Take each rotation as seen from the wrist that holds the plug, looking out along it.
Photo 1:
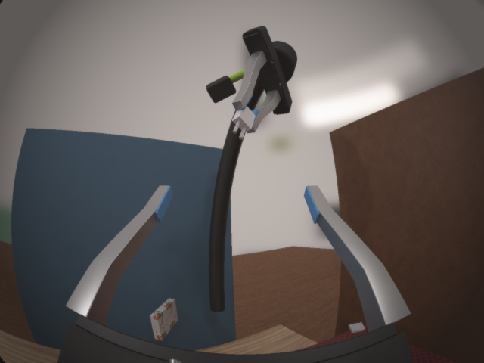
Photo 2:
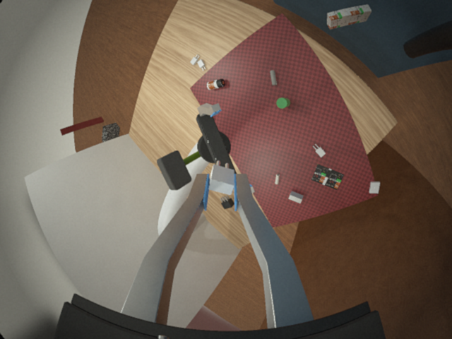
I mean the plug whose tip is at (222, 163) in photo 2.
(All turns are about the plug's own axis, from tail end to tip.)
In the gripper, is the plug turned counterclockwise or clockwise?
Clockwise

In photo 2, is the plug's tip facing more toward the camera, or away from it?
Away
